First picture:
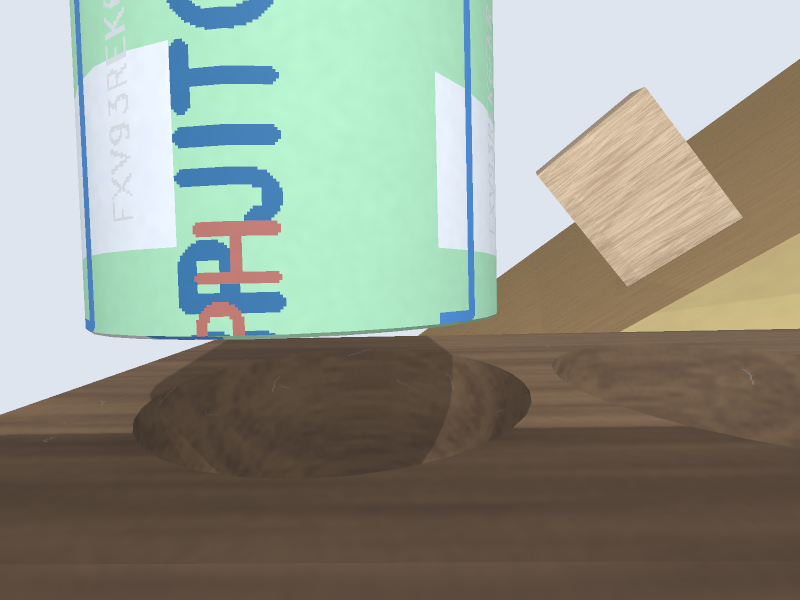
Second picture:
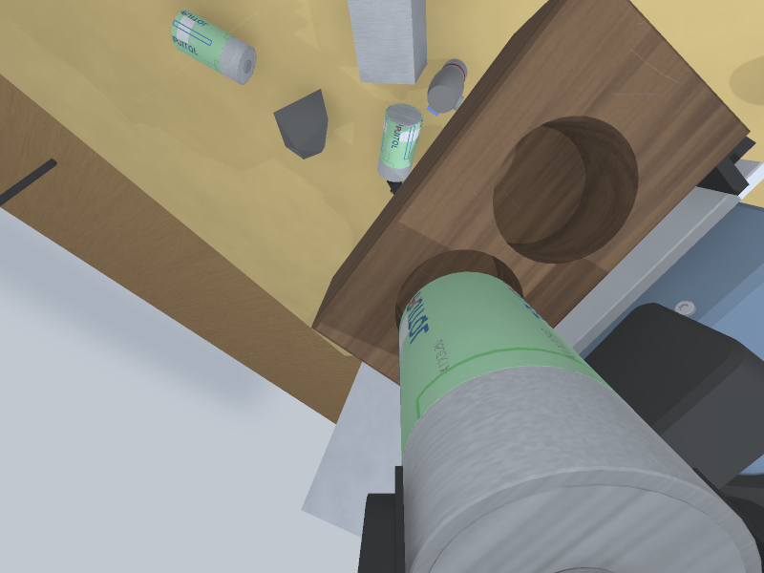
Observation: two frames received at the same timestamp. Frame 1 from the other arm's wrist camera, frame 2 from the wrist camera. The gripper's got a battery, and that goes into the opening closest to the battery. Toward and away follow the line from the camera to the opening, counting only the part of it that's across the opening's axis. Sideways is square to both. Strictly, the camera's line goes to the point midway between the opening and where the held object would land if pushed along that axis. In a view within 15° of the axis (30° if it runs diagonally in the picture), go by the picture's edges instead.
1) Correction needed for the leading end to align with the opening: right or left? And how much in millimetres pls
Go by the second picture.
right, 1.4 mm

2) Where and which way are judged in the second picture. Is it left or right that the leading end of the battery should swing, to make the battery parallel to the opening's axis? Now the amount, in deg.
left, 1 deg

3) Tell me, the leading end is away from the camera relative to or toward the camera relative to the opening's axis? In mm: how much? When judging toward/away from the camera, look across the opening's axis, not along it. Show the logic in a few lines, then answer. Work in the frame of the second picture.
The second picture: leading end at [463, 333], opening at [459, 312]
The first picture: leading end at [314, 317], opening at [346, 384]
Let g be the gap along the axis, d the offset away from the second picture's camera, and s the offset to the right in the second picture
s ≈ -1.4 mm
In the second picture it looks 5.3 mm out along the axis: 0.44 g + 0.9 d + 0.01 s = 5.3
In the first picture it looks 6.2 mm out along the axis: 0.96 g - 0.23 d - 0.16 s = 6.2
Solving: g = 6.8 mm, d = 2.6 mm
Answer: away, 2.6 mm

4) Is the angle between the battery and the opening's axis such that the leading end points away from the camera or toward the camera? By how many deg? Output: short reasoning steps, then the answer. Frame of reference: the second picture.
If it were straight, the battery would be seen about 29° from end-on
It's seen about 27° from end-on
Its rear end leans 29 - 27 = 2° toward the camera, so its leading end points away from the camera
Answer: away, 2 deg
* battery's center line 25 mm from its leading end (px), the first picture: [306, 44]
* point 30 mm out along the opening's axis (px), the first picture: [335, 68]
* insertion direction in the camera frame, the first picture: [0.02, 1.00, 0.07]
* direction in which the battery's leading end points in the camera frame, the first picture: [0.02, 1.00, 0.03]
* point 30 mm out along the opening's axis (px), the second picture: [490, 374]
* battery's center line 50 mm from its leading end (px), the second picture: [536, 506]
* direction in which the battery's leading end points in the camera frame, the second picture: [0.04, -0.30, 0.95]
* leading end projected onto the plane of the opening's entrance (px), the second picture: [458, 322]
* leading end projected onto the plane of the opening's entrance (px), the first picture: [317, 390]
